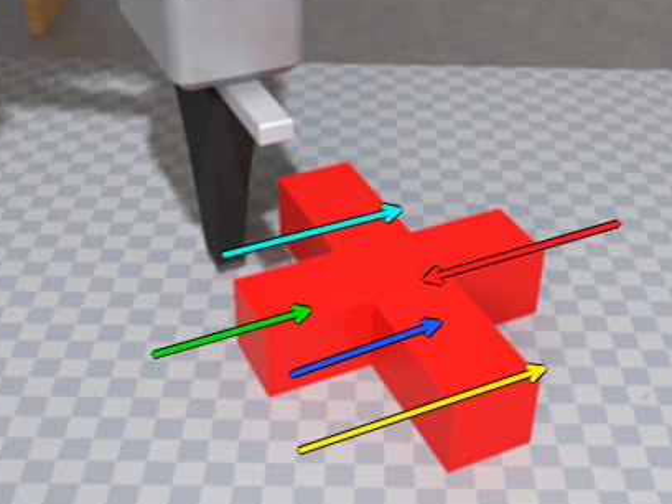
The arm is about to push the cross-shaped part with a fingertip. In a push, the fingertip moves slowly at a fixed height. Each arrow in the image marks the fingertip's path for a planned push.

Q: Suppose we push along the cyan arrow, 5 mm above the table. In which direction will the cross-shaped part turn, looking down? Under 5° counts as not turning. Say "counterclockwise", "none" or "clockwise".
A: clockwise
